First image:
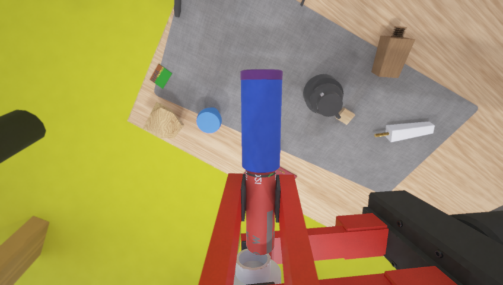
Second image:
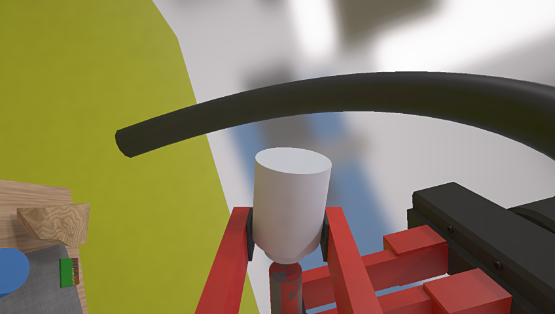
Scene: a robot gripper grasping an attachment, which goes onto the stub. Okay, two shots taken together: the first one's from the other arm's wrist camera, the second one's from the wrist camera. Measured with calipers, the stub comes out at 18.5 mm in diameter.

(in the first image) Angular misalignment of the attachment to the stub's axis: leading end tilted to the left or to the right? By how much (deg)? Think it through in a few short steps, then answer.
Leading end at [253, 257]
10 mm back along its center line: [253, 271]
If it were straight, that would be at [253, 270]
The difference has a component of 0.2 px to the right
At about 1.48 px/mm, that's 0.2 / 1.48 = 0.1 mm
Its back end leans asin(0.1 / 10) = 1° that way, so its leading end points to the left
Answer: left, 1°
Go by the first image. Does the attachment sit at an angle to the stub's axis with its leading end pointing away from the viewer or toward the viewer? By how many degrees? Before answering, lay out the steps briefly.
Leading end at [253, 257]
10 mm back along its center line: [253, 271]
If it were straight, that would be at [253, 270]
The difference has a component of 1.2 px toward the viewer
At about 1.15 px/mm, that's 1.2 / 1.15 = 1.0 mm
Its back end leans asin(1.0 / 10) = 6° that way, so its leading end points away from the viewer
Answer: away, 6°
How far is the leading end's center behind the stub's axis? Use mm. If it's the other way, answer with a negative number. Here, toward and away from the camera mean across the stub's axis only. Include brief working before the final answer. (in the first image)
The first image: leading end at [253, 257], stub at [260, 247]
The second image: leading end at [284, 249], stub at [285, 266]
Let g be the gap along the axis, d the offset away from the first image's camera, and s the offset to the right in the first image
s ≈ -4.8 mm
In the first image it looks 6.5 mm out along the axis: 0.79 g - 0.61 d - 0.01 s = 6.5
In the second image it looks -0.2 mm across the axis (right is positive): -0.99 d + 0.11 s = -0.2
Solving: g = 7.9 mm, d = -0.3 mm
Answer: -0.3
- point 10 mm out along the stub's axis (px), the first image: [260, 260]
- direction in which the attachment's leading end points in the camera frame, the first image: [-0.01, -0.99, -0.13]
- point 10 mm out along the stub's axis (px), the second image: [284, 251]
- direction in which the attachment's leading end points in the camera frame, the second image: [-0.07, 0.94, 0.33]
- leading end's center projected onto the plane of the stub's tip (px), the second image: [284, 260]
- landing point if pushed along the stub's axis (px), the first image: [253, 247]
